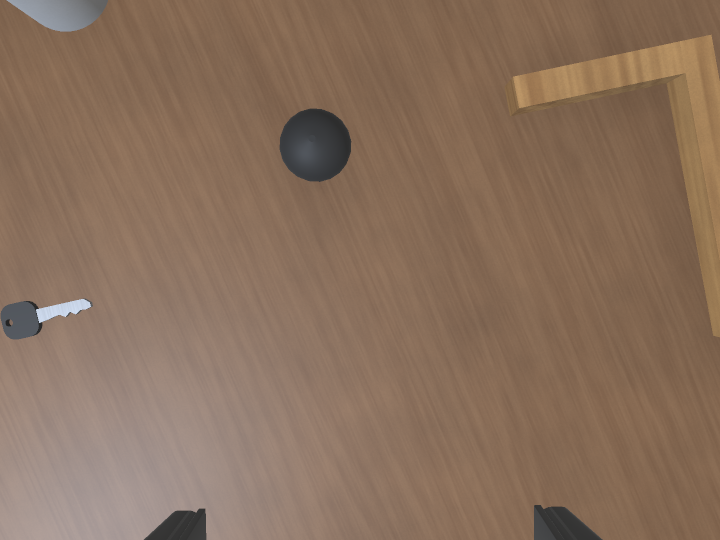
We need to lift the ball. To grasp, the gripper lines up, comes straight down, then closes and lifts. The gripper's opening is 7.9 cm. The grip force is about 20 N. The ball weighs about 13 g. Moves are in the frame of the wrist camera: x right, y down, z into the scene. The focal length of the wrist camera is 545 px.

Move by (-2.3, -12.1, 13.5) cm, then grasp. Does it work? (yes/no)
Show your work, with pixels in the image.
Open fingertips: (236, 150) and (397, 147)
Their height above the table: 1.8 cm
Way in: clear.
The fingers overlap it by 1.7 cm from their tips.
Width at the pads: 3.4 cm
Once gripped, the pads press on it about 10° from head-on.
Weight: about 13 g
Center of mass: (315, 145), 0.2 cm horizontally from the middle of where it's gripped
The pads can hold that.
Answer: yes

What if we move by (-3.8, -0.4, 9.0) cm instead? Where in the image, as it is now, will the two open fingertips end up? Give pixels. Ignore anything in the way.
(174, 413) and (369, 411)

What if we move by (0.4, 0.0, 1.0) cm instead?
(234, 508) and (539, 505)

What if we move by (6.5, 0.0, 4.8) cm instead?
(445, 458) and (686, 455)
